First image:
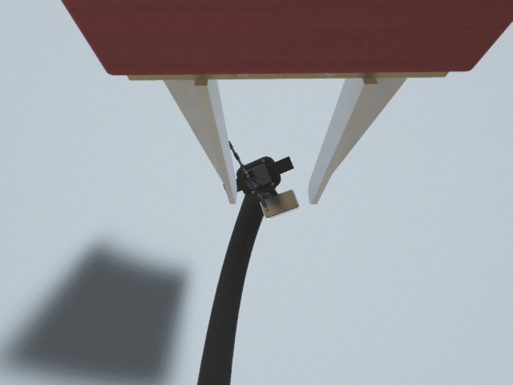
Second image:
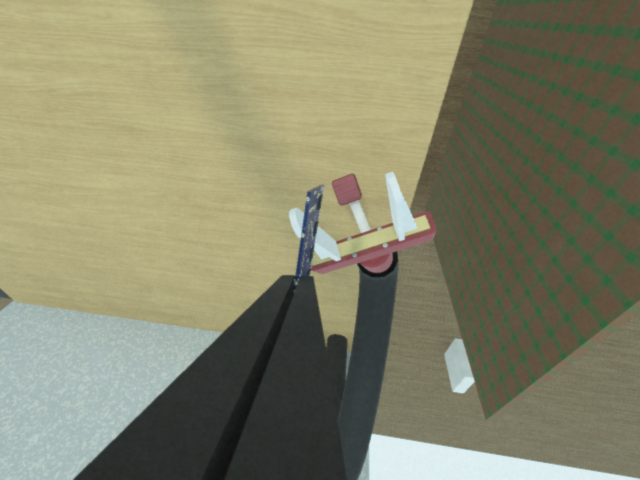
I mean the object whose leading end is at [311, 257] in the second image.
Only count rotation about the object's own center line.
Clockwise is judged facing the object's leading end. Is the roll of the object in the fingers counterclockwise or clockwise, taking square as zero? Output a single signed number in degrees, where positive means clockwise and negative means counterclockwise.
-7
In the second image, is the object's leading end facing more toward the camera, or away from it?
Away
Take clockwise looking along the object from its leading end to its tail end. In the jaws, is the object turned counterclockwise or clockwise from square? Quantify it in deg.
Counterclockwise, 7°
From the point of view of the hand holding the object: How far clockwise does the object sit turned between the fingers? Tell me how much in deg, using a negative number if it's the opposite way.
7
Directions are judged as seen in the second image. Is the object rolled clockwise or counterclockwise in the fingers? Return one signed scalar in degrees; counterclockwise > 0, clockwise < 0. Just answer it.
-7
